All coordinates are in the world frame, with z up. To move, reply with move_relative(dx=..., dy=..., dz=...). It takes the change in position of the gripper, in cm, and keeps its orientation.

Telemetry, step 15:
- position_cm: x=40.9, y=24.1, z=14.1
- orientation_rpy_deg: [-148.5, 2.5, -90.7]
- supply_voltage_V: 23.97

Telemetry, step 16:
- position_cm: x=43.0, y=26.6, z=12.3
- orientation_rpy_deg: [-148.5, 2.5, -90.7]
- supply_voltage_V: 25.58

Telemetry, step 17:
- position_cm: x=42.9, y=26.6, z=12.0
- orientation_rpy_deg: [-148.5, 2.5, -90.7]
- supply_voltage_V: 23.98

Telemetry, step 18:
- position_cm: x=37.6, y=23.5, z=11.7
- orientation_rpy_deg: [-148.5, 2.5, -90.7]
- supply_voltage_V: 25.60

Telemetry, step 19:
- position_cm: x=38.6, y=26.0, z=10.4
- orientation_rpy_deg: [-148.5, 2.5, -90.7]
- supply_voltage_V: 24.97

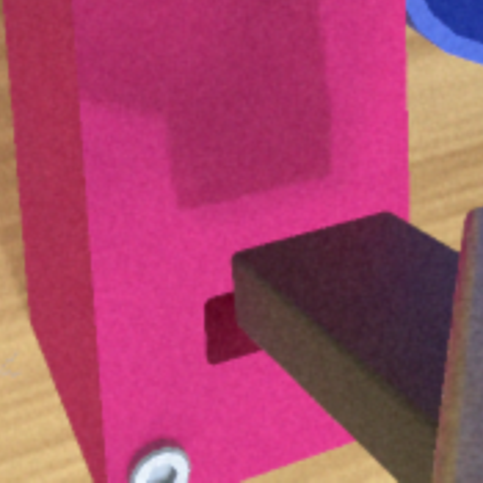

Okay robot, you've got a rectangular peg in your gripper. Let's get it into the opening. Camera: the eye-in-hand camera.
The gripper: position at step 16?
x=43.0, y=26.6, z=12.3

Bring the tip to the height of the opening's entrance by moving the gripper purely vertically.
move_relative(dx=0.0, dy=0.0, dz=-1.4)
